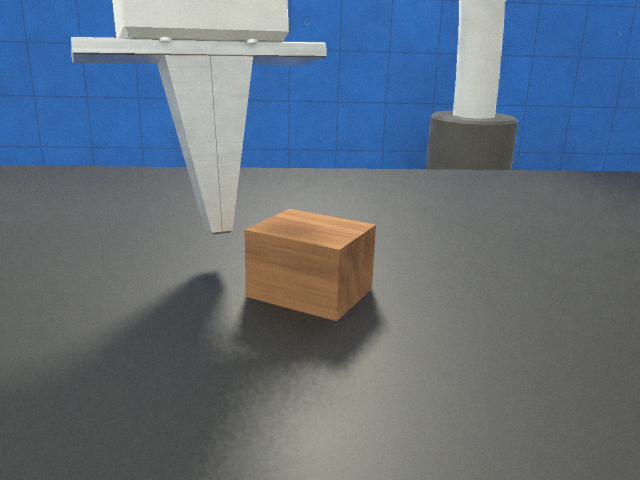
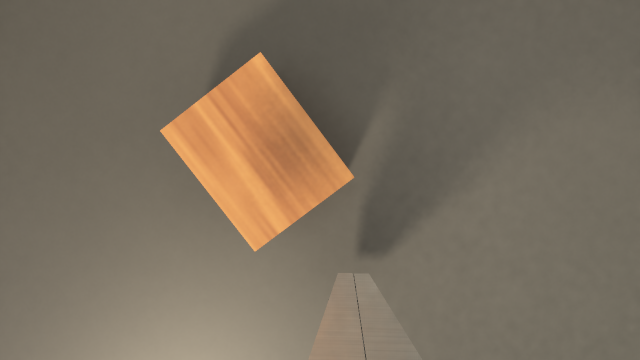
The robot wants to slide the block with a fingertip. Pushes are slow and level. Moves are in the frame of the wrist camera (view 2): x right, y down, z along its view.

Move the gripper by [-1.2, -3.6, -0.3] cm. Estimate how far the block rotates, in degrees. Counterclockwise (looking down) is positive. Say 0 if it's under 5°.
16

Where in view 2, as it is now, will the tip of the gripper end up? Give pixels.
[309, 170]

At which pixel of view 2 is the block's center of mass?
[264, 152]
